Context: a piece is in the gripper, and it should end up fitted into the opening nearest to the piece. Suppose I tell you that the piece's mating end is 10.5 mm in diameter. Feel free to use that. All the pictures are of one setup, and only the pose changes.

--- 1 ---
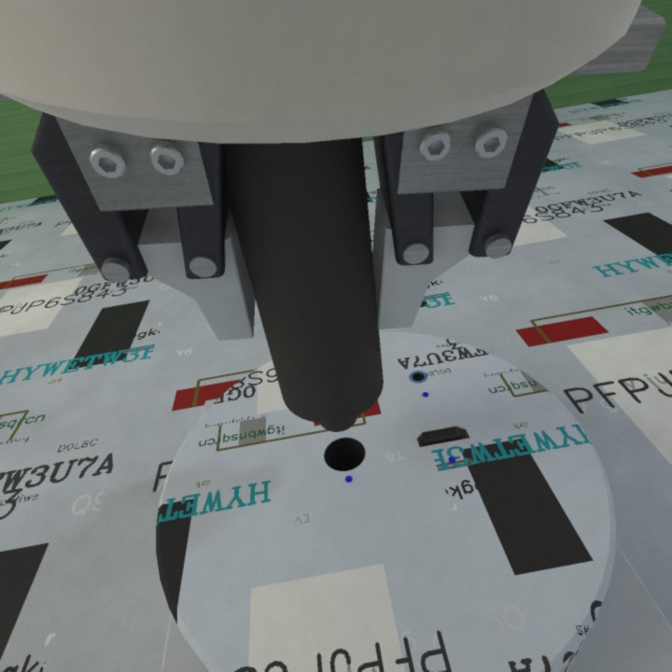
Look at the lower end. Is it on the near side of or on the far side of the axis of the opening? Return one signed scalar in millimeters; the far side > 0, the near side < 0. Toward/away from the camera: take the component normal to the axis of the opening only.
0.2
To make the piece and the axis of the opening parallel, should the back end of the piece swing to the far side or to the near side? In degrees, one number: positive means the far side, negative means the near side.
0
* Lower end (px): [338, 417]
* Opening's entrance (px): [344, 453]
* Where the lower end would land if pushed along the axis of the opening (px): [345, 453]
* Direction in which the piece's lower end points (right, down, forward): [0.13, 0.80, 0.59]

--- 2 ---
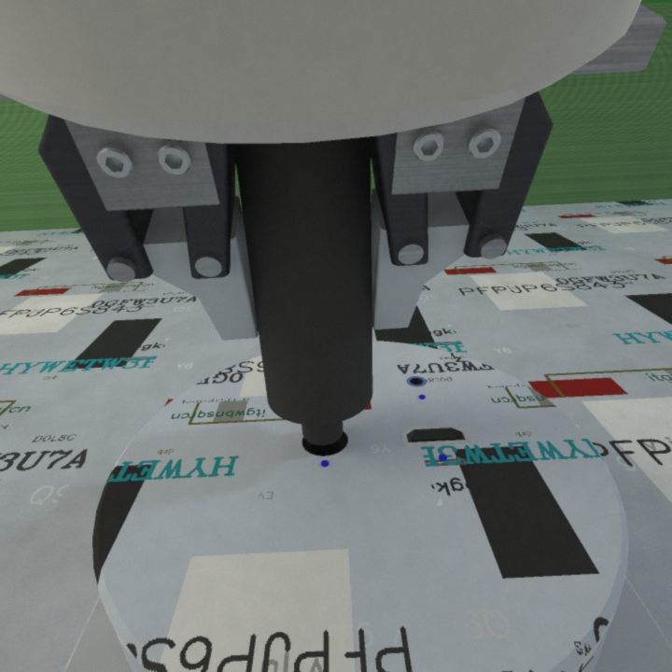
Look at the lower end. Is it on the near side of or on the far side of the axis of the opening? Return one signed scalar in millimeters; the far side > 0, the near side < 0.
-0.2
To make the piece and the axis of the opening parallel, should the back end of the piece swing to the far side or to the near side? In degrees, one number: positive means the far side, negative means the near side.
0
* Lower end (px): [322, 432]
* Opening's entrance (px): [325, 440]
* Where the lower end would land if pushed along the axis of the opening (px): [323, 440]
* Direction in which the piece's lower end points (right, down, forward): [0.04, 0.89, 0.44]

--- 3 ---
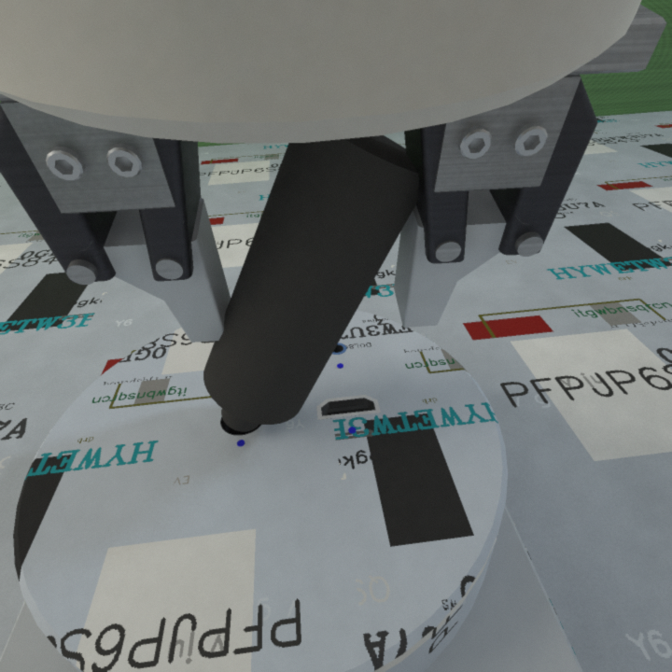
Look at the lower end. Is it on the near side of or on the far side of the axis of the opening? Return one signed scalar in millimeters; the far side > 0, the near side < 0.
-2.4
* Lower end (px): [240, 416]
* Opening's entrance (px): [242, 418]
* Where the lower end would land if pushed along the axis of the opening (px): [242, 425]
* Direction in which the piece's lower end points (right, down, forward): [-0.42, 0.75, 0.51]

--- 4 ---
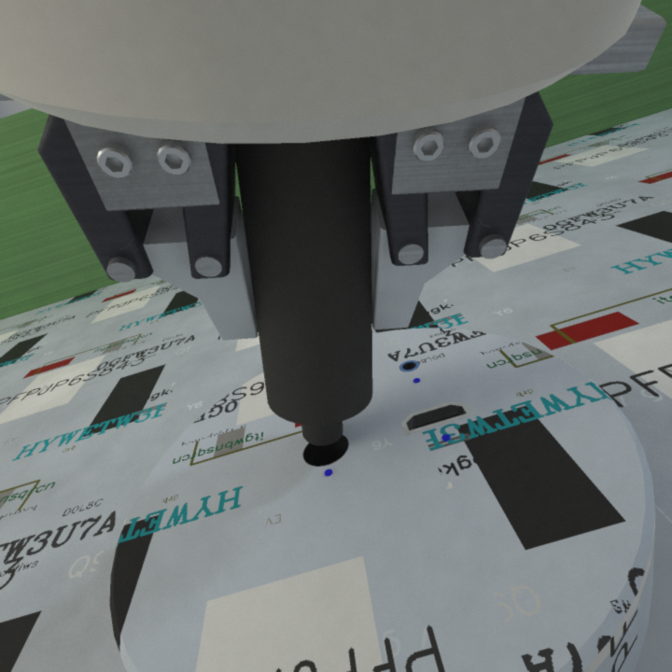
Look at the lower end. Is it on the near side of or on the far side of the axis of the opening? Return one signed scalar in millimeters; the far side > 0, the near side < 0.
3.3
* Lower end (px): [322, 432]
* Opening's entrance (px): [325, 448]
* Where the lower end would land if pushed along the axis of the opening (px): [325, 440]
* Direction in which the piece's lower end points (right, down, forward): [0.04, 0.90, 0.44]

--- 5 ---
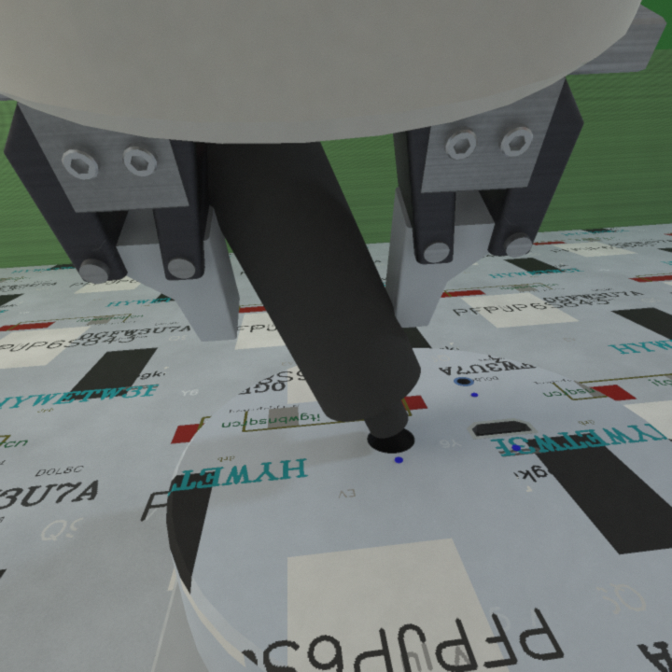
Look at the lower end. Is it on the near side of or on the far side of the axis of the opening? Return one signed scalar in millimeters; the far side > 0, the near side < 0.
0.4
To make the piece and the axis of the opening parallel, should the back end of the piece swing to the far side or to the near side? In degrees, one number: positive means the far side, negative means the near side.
4
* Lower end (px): [389, 424]
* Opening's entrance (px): [390, 438]
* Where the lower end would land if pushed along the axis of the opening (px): [389, 437]
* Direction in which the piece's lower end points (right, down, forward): [0.43, 0.83, 0.36]

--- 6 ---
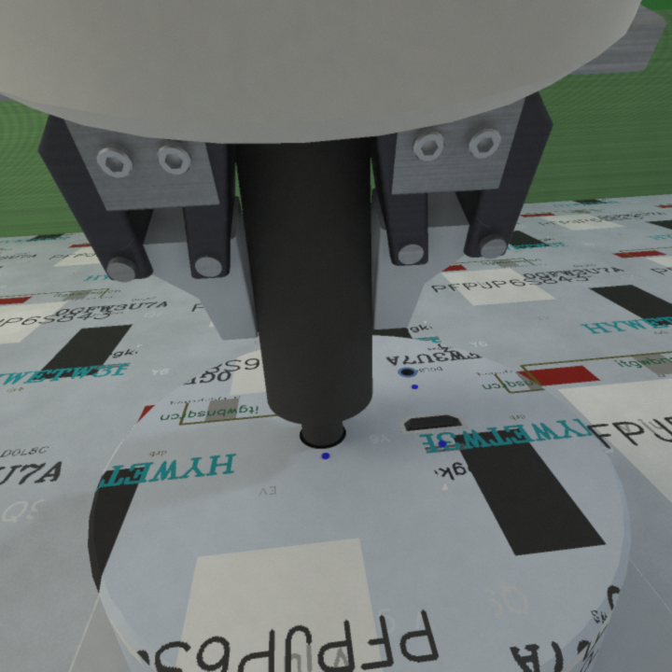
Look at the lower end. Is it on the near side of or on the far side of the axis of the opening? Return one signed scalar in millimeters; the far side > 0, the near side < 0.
0.0
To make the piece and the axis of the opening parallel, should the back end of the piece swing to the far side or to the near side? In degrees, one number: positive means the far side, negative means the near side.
0
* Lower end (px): [322, 432]
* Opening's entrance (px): [322, 433]
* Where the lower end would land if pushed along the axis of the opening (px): [322, 433]
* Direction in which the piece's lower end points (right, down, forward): [0.04, 0.90, 0.44]
